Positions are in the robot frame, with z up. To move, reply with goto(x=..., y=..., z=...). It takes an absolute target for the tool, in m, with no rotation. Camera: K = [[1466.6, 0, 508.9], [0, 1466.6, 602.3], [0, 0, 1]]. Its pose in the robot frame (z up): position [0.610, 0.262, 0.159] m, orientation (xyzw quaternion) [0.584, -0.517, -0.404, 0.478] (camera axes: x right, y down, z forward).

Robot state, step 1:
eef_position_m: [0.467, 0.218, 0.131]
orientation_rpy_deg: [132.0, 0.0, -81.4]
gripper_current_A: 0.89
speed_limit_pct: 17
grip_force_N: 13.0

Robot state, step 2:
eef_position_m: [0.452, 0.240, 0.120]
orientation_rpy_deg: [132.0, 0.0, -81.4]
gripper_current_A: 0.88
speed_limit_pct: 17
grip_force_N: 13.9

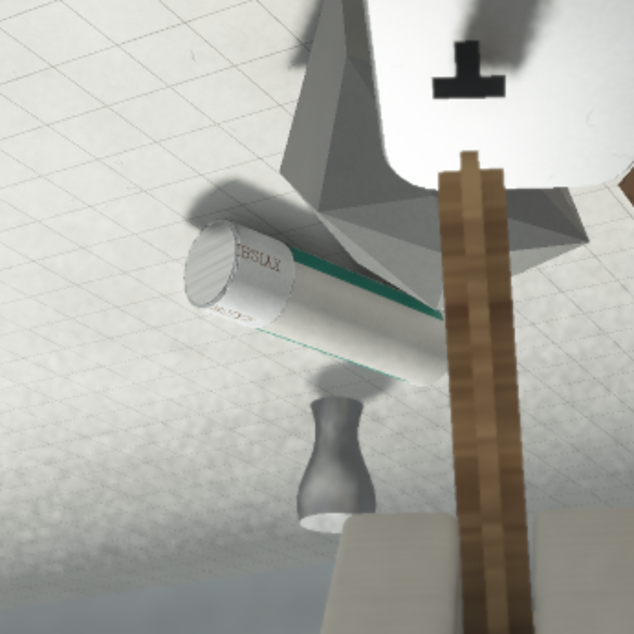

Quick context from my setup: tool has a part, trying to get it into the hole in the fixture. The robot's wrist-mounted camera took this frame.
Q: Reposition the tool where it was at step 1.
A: goto(x=0.467, y=0.218, z=0.131)
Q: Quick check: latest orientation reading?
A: [132.0, 0.0, -81.4]
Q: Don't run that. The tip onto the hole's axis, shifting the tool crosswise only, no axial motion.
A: goto(x=0.459, y=0.241, z=0.118)
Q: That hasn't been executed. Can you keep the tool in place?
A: goto(x=0.452, y=0.240, z=0.120)
